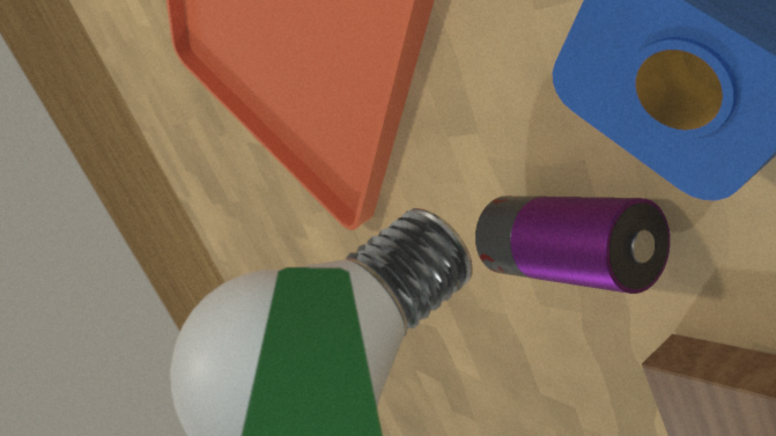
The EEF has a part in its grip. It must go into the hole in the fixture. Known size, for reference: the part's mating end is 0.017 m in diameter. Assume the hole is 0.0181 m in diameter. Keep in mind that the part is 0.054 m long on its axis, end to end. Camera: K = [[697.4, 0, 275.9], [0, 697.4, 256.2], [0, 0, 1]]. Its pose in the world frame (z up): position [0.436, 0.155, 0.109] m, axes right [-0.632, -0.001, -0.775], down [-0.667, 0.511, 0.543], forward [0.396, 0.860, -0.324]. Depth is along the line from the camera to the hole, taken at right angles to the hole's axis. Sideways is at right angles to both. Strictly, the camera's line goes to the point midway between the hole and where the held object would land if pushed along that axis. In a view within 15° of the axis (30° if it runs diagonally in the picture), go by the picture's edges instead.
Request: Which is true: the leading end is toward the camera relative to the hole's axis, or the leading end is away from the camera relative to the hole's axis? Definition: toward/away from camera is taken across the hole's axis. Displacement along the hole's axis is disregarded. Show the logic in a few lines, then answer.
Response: Leading end at [438, 245], hole at [676, 90]
Gap along the axis ≈ 65.2 mm
Pushed straight in, it lands at [657, 77]
Its miss has a component of 4.8 px away from the camera
Scale that way ≈ 4.27 px/mm
Offset = 4.8 / 4.27 = 1.1 mm
Answer: away

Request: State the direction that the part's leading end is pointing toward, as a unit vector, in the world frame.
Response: [0.01, -0.02, -1.00]

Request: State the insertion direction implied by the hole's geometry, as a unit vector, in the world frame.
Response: [0.00, 0.00, -1.00]

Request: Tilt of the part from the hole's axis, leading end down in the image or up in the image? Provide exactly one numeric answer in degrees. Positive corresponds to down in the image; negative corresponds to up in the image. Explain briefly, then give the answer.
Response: Leading end at [438, 245]
50 mm back along its center line: [214, 423]
If it were straight, that would be at [212, 419]
The difference has a component of 3.9 px down in the image
At about 6.49 px/mm, that's 3.9 / 6.49 = 0.6 mm
Its tail end leans asin(0.6 / 50) = 1° that way, so its leading end points up in the image
Answer: -1

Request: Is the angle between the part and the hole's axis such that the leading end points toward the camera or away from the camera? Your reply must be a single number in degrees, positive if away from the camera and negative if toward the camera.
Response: -1

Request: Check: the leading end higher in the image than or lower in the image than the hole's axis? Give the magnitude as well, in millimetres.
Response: higher, 4.6 mm

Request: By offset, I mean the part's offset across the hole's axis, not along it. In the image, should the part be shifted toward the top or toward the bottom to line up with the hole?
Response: Toward the bottom

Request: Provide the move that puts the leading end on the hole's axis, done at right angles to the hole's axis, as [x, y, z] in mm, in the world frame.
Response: [-4.7, 0.2, 0.0]
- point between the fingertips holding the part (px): [313, 329]
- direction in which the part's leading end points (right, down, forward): [0.77, -0.56, 0.30]
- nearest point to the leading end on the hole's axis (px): [458, 263]
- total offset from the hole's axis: 4.7 mm
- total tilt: 1°
